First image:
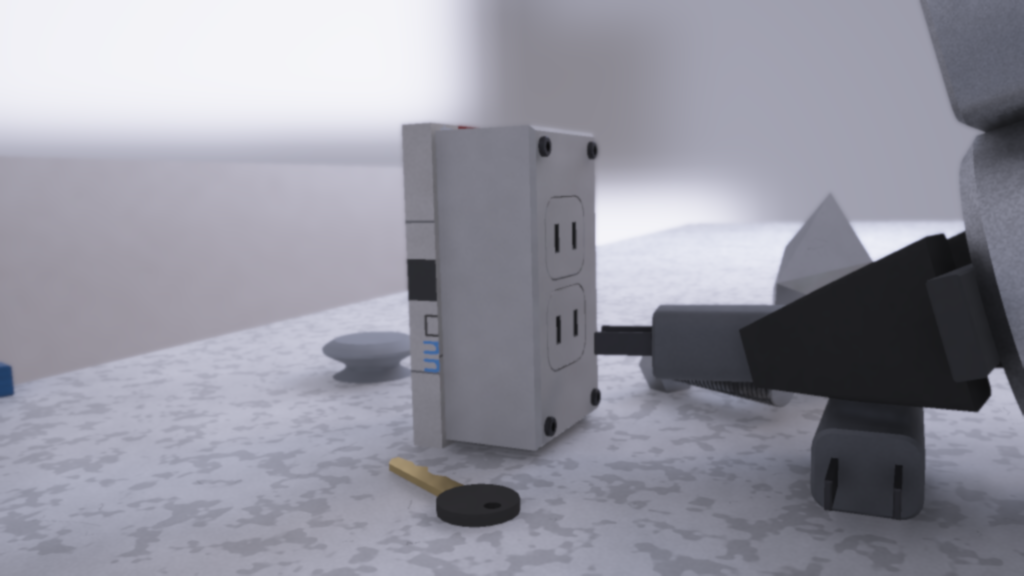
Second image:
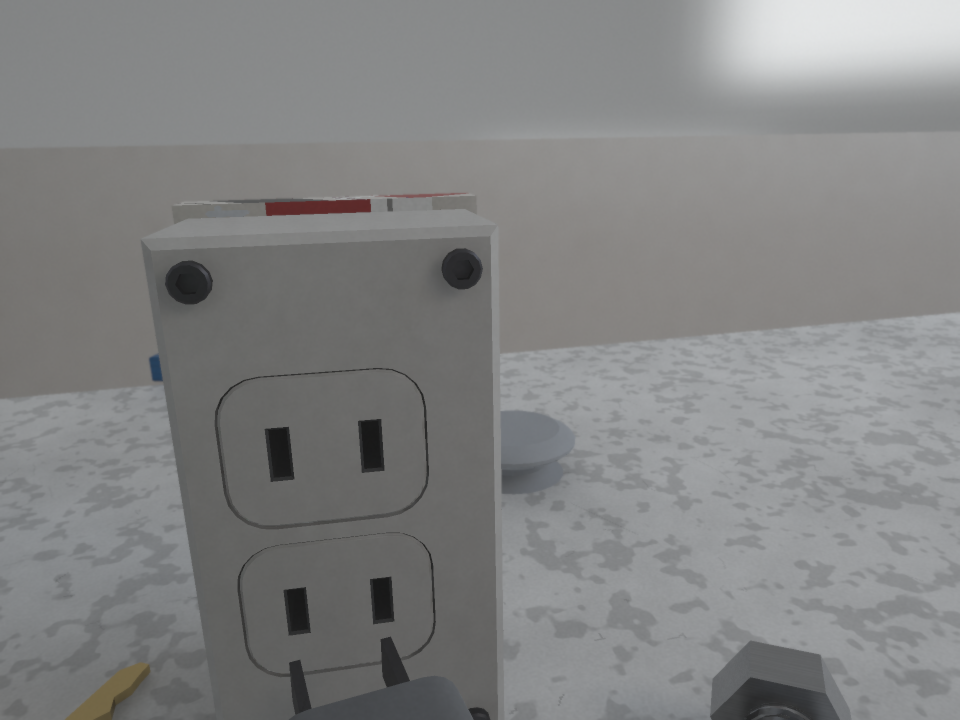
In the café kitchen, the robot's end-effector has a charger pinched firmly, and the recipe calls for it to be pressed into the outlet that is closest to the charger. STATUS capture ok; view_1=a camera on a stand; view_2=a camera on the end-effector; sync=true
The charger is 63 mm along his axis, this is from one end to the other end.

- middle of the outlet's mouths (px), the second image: (340, 606)
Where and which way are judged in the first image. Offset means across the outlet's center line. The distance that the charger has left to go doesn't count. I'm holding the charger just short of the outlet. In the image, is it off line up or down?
down
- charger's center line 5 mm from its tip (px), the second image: (349, 690)
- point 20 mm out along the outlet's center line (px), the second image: (339, 703)
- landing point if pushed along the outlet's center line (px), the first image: (567, 337)
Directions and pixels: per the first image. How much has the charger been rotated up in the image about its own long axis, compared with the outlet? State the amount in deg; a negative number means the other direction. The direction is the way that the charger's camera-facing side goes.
1
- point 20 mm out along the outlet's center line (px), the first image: (634, 330)
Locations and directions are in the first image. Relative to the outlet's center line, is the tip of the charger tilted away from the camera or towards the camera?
towards
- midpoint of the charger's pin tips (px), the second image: (342, 666)
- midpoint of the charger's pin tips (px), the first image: (597, 339)
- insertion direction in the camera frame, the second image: [-0.18, -0.28, 0.94]
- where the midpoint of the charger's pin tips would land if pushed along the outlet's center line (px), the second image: (342, 624)
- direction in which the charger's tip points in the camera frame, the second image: [-0.38, -0.25, 0.89]
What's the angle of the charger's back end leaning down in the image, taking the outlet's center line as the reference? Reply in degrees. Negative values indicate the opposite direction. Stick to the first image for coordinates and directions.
-2
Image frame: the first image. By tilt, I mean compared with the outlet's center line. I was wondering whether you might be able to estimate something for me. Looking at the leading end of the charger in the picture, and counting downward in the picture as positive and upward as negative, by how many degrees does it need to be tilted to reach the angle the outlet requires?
-2°
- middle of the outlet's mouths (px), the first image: (567, 326)
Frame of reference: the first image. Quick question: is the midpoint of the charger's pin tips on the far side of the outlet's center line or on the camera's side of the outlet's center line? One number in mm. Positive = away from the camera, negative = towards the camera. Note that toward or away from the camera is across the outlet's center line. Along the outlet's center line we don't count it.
0.6
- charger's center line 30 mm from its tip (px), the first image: (706, 341)
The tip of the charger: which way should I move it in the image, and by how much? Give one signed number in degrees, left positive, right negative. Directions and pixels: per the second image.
-11°
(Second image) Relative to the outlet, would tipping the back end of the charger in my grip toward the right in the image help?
No
